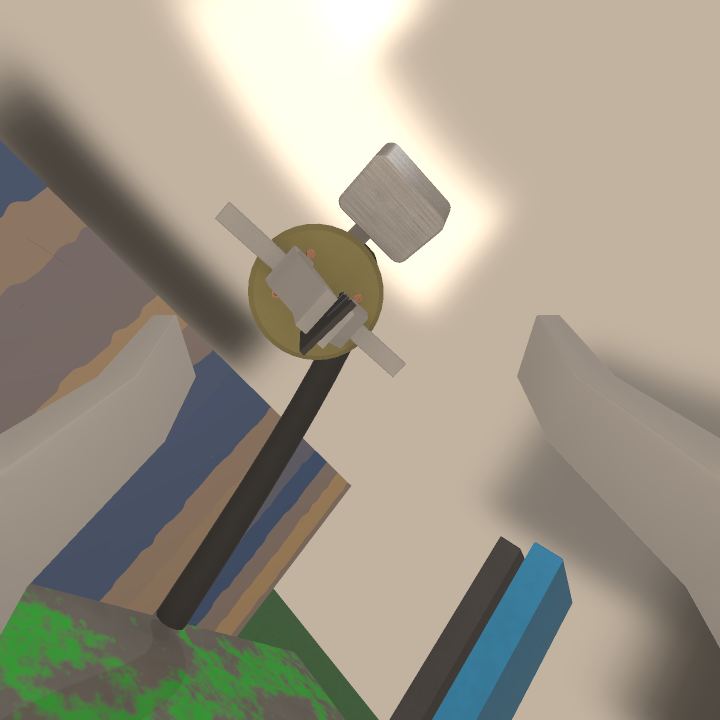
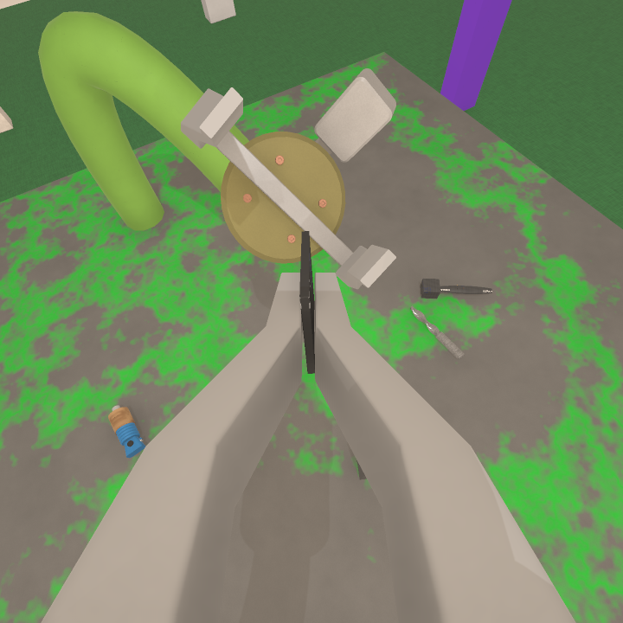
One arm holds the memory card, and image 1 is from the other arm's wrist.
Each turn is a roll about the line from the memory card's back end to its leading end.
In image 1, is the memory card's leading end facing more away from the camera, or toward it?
toward

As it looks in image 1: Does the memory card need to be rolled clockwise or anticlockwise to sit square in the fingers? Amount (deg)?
anticlockwise, 4°
